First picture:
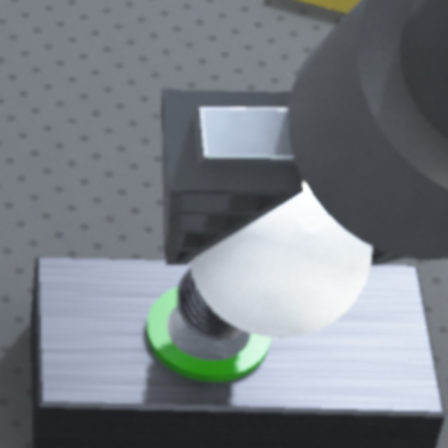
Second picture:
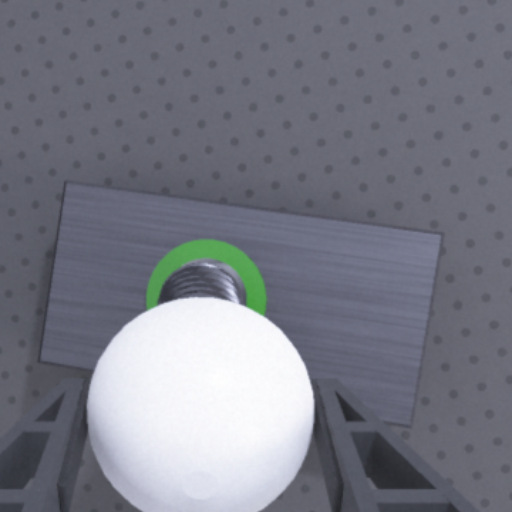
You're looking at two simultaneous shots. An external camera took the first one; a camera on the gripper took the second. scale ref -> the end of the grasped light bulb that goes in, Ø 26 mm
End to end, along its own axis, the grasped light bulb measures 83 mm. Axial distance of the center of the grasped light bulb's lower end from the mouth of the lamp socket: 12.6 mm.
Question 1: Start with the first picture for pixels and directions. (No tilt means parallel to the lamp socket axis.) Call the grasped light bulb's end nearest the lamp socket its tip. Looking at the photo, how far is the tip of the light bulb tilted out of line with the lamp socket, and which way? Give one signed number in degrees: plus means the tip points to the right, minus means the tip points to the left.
-16°
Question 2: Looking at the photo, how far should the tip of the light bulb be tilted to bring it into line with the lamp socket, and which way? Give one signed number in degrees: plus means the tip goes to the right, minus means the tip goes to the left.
16°
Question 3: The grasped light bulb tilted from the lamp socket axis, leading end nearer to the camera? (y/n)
No
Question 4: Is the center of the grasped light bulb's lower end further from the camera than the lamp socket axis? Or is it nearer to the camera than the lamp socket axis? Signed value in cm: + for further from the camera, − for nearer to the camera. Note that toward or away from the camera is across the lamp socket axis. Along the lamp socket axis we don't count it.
0.01
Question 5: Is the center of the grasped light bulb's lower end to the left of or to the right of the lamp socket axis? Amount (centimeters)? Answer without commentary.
Right, 0.02 cm
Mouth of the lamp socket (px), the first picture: (209, 328)
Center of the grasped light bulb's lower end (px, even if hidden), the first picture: (214, 301)
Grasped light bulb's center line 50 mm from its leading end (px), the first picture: (270, 254)
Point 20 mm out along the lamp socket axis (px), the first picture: (216, 285)
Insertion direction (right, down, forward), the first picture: [-0.01, 0.69, 0.73]
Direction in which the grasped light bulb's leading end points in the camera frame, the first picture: [-0.19, 0.30, 0.94]
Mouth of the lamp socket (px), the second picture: (205, 299)
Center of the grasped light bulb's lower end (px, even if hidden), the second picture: (200, 299)
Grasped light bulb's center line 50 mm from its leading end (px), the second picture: (200, 392)
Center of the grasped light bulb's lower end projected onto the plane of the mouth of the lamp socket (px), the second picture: (205, 299)
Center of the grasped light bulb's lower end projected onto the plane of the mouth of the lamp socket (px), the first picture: (209, 328)
